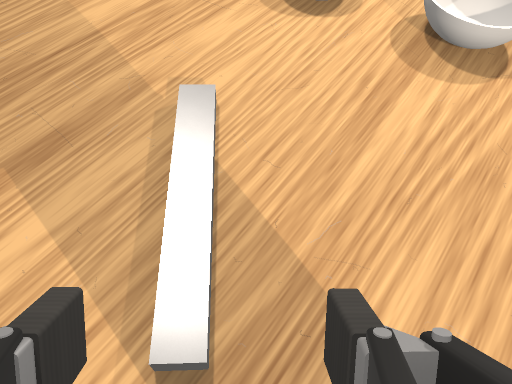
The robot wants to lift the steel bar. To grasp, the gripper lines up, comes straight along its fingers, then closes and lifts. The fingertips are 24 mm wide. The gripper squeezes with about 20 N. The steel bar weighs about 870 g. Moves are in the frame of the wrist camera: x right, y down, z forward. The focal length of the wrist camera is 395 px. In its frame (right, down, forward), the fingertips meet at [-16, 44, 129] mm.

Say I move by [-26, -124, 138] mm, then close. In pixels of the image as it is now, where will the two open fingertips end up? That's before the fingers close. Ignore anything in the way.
[135, 71] and [251, 74]

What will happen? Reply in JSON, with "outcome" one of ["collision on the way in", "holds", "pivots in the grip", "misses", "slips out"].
{"outcome": "misses"}
